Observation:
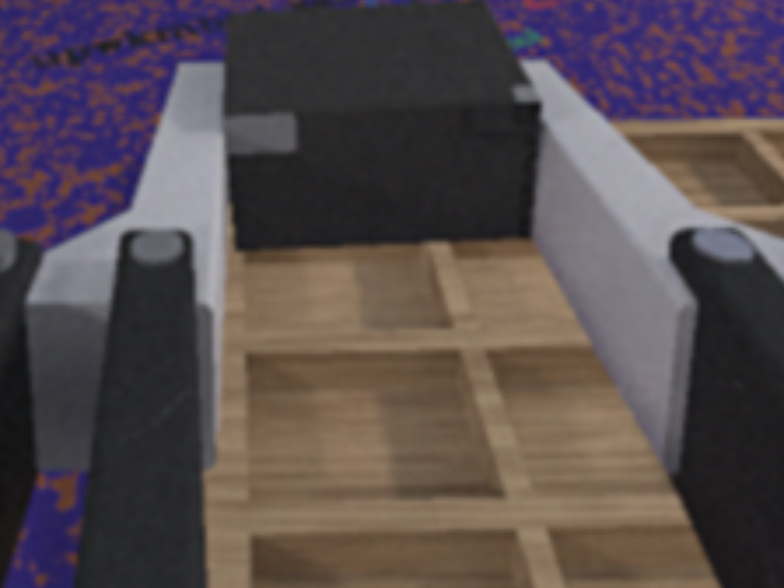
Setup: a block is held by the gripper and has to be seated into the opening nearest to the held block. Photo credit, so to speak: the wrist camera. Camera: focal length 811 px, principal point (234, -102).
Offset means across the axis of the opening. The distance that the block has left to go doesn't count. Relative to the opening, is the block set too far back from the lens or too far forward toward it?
Too far forward toward the lens, 2 mm.

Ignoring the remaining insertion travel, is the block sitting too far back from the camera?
No.

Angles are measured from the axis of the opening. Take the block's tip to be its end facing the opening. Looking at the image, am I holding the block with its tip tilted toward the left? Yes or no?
No

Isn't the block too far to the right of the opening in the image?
No

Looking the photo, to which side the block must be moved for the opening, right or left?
Right
